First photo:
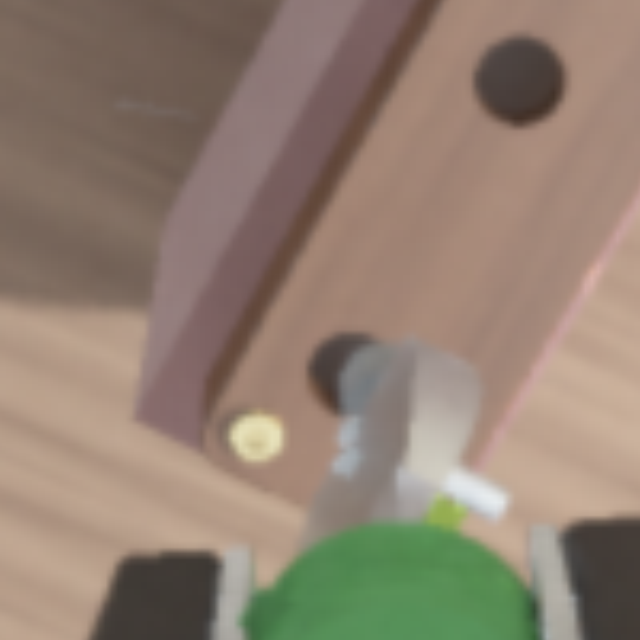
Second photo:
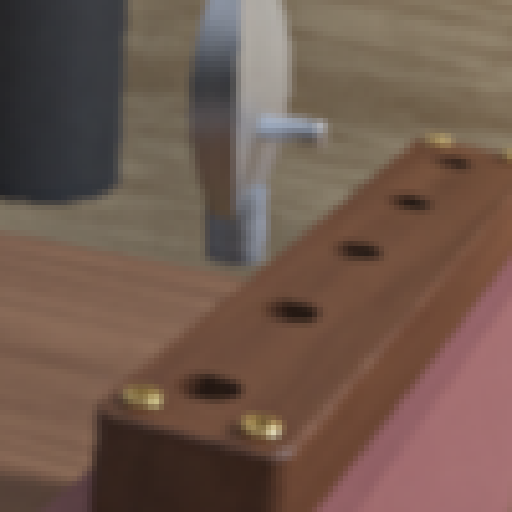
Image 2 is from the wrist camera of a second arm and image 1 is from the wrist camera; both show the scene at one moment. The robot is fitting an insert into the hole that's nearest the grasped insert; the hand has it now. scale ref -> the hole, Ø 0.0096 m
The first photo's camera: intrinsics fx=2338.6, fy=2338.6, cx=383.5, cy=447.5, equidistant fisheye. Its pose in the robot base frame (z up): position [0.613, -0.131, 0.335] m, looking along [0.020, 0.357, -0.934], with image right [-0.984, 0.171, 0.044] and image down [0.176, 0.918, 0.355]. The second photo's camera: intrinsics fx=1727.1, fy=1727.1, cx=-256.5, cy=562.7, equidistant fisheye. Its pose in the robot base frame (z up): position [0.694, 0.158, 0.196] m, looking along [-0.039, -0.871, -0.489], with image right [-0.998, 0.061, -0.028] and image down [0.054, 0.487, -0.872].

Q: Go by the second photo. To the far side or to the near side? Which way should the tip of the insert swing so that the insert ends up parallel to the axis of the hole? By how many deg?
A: 0°
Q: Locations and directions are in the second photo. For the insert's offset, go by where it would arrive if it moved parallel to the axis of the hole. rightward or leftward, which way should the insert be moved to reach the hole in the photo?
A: leftward
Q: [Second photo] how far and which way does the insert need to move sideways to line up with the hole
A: 1.8 mm left
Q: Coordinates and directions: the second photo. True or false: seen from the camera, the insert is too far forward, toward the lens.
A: False
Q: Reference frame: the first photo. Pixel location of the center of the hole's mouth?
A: (351, 374)
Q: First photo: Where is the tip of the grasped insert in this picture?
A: (385, 381)
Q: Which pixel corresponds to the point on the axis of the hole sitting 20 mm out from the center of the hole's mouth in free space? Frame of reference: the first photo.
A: (357, 441)
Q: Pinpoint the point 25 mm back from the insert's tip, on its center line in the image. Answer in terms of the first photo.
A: (389, 472)
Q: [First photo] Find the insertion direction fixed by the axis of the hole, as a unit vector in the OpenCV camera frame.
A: [-0.04, -0.36, 0.93]
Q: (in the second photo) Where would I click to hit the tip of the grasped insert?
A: (233, 256)
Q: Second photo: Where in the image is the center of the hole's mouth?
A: (208, 387)
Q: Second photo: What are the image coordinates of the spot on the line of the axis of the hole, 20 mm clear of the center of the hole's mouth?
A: (220, 250)
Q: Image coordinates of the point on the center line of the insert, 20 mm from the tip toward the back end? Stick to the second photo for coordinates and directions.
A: (239, 114)
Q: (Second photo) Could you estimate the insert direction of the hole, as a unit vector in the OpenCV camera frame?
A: [0.03, 0.87, 0.49]
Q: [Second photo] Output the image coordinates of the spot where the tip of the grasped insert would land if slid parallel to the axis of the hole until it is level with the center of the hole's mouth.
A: (223, 373)
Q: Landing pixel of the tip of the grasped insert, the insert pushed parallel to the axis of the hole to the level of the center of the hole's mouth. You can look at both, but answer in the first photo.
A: (377, 326)
